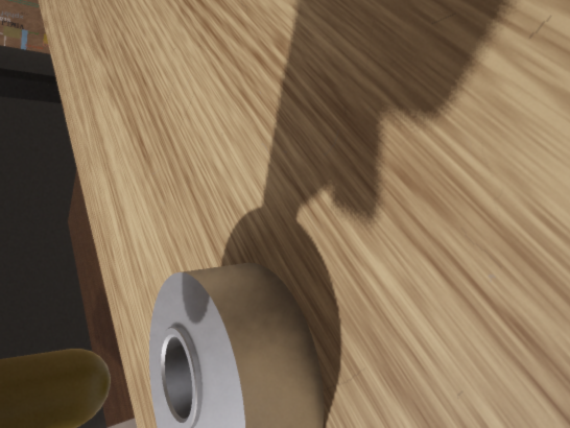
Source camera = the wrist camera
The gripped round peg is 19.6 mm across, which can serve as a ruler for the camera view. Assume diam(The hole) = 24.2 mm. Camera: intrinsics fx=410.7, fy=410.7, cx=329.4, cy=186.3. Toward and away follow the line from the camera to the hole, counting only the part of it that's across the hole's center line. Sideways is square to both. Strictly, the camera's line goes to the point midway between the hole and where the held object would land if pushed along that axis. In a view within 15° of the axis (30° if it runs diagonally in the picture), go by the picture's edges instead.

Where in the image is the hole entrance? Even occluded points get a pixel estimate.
(175, 377)
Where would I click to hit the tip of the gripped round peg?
(108, 380)
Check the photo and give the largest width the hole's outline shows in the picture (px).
83 px
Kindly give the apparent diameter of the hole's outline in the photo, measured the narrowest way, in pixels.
27 px
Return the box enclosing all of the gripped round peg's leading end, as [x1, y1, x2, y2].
[106, 372, 110, 388]
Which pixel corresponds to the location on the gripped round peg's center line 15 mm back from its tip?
(43, 393)
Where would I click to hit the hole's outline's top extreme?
(169, 337)
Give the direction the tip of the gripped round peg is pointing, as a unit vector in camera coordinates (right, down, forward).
[0.75, 0.09, 0.66]
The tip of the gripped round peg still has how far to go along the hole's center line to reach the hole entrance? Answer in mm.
19 mm
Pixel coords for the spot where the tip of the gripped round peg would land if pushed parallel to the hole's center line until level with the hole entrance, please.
(178, 360)
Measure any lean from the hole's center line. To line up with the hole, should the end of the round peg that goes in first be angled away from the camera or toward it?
toward
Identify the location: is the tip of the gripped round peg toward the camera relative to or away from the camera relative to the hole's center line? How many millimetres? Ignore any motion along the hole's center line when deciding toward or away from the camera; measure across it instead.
toward, 4 mm
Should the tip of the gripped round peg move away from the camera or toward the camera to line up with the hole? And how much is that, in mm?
away, 4 mm
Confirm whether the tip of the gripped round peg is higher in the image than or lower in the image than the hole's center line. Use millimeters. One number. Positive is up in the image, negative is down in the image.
4
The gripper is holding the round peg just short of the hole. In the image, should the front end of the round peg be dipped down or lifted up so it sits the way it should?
up
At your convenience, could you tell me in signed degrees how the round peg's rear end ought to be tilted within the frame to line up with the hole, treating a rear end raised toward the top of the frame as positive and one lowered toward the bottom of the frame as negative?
-4.5°
